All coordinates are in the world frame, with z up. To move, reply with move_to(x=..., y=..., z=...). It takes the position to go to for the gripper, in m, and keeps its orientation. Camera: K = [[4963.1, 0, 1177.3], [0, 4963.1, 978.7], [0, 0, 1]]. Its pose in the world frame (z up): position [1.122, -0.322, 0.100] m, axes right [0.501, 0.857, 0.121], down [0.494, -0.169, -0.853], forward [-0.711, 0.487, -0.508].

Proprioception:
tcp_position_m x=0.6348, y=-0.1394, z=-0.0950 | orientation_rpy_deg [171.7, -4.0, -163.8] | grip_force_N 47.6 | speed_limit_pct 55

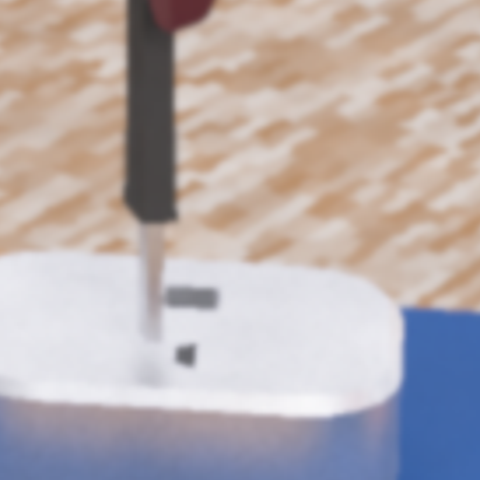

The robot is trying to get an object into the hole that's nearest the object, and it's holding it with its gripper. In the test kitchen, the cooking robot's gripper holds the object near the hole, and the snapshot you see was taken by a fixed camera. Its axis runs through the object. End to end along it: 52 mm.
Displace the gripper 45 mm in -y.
move_to(x=0.6348, y=-0.1844, z=-0.0950)
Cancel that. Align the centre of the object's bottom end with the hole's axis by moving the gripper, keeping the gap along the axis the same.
move_to(x=0.6363, y=-0.1358, z=-0.0950)
